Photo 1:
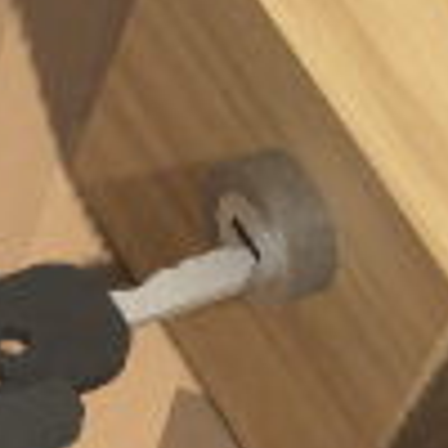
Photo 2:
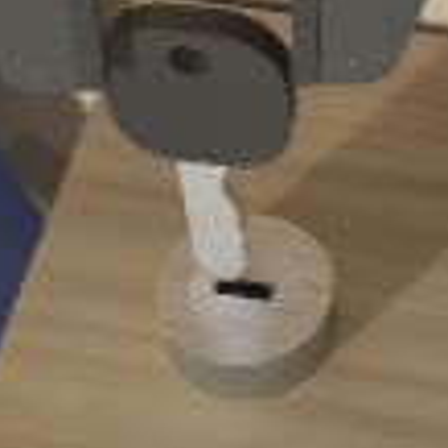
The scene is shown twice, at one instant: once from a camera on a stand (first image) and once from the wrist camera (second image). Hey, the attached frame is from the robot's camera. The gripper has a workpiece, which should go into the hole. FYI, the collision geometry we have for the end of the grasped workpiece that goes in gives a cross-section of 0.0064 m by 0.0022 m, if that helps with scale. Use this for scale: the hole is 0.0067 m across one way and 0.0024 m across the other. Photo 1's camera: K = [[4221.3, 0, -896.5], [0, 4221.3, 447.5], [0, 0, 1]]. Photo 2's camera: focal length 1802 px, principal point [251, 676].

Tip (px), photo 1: [250, 259]
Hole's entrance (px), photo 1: [245, 238]
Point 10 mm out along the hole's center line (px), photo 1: [178, 265]
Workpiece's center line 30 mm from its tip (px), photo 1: [43, 334]
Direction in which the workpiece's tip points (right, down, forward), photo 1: [0.93, -0.33, 0.19]
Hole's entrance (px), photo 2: [244, 288]
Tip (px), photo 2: [229, 271]
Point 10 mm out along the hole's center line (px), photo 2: [233, 231]
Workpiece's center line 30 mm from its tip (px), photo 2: [198, 81]
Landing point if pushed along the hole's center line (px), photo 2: [229, 272]
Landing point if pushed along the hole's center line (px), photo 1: [251, 259]

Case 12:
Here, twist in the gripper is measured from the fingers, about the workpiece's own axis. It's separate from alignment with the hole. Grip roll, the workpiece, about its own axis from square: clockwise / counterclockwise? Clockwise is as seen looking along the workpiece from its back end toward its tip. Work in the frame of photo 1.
Clockwise

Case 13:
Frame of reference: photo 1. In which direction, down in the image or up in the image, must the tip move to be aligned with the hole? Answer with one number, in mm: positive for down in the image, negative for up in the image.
-2.7

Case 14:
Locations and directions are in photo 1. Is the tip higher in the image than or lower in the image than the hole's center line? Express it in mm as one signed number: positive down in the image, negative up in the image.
2.7

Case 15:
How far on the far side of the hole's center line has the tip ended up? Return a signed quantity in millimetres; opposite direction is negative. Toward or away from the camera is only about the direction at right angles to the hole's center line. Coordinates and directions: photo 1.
0.7

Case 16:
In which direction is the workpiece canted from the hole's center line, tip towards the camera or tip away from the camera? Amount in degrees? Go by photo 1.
Towards, 1 degree
